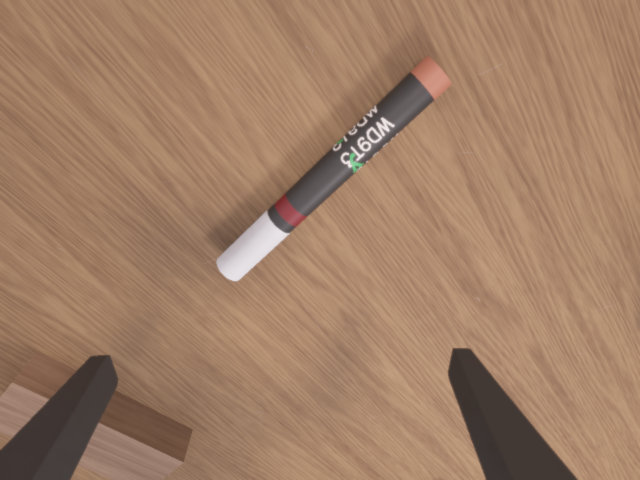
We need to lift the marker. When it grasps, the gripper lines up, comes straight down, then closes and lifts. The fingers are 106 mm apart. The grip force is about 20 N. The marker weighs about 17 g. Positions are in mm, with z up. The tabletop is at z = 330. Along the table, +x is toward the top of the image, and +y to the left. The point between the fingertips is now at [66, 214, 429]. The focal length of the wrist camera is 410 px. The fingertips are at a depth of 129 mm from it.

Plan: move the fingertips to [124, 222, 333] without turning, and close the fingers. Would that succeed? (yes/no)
no

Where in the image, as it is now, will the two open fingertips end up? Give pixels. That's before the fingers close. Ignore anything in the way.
[154, 110] and [389, 108]

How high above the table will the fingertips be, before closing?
3 mm

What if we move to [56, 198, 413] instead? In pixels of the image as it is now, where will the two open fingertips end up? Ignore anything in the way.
[184, 352] and [477, 346]

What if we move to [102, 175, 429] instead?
[224, 268] and [609, 261]

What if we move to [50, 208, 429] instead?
[143, 399] and [460, 392]

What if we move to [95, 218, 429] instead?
[75, 290] and [454, 283]

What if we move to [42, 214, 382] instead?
[171, 324] and [410, 319]

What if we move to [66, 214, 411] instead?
[136, 327] and [434, 321]

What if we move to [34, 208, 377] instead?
[191, 330] and [418, 326]

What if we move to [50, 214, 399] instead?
[155, 337] and [421, 332]
